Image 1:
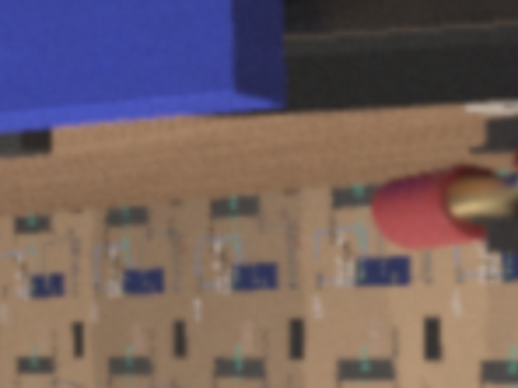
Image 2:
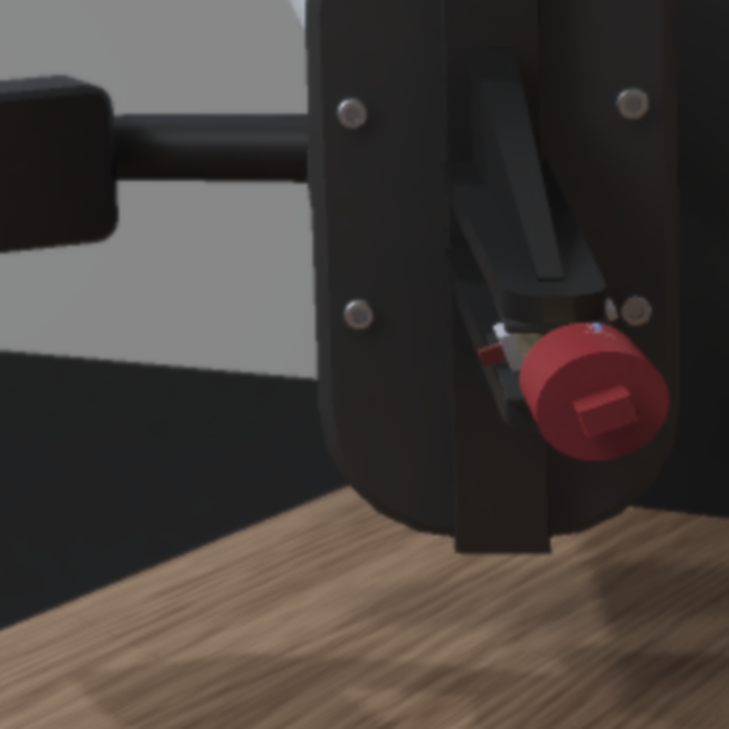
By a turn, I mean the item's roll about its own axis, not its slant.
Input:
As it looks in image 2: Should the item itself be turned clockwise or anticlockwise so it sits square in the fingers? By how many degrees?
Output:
Clockwise, 20°

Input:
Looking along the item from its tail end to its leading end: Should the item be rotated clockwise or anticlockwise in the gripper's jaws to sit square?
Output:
Anticlockwise

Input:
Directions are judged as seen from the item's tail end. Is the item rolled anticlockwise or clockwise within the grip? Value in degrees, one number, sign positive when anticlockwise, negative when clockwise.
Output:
-20

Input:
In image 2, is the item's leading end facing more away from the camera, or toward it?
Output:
Toward
